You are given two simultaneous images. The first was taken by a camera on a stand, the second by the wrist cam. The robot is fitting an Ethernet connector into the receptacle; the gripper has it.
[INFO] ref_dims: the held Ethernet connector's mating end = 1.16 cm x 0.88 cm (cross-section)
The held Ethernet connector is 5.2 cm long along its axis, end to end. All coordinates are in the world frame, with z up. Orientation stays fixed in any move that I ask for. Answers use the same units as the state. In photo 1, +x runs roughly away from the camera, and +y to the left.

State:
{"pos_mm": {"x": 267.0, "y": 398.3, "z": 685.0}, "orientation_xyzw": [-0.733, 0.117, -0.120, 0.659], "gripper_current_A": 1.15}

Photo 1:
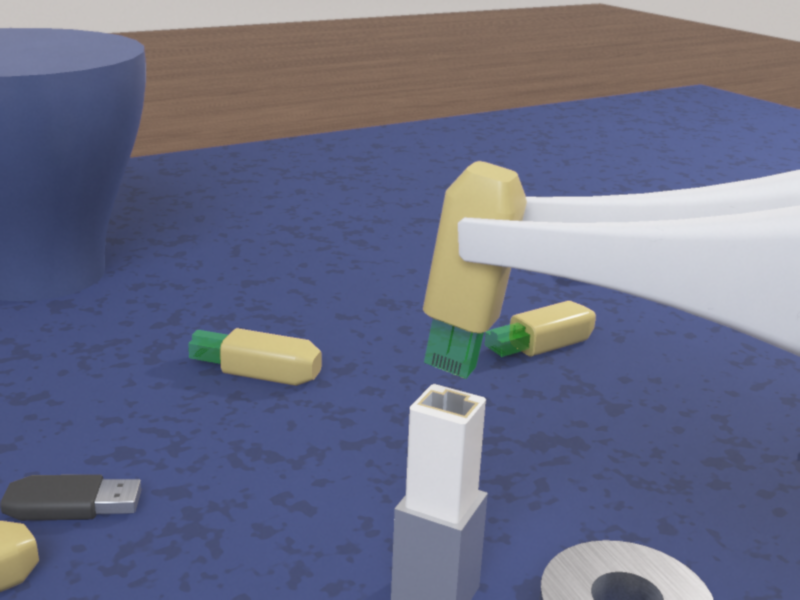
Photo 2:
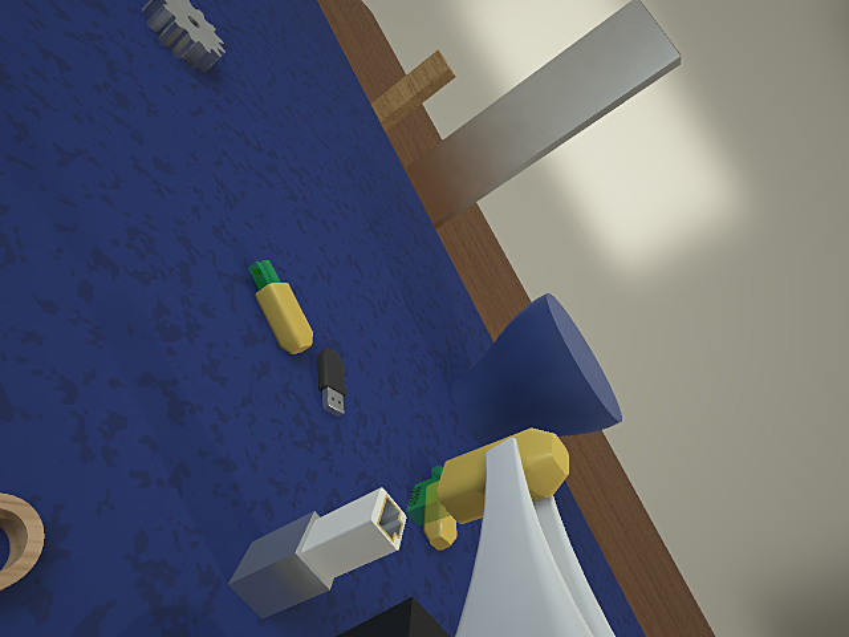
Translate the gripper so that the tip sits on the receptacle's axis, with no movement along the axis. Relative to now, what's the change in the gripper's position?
{"x": -0.1, "y": -0.2, "z": 0.0}
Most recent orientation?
[-0.733, 0.117, -0.120, 0.659]
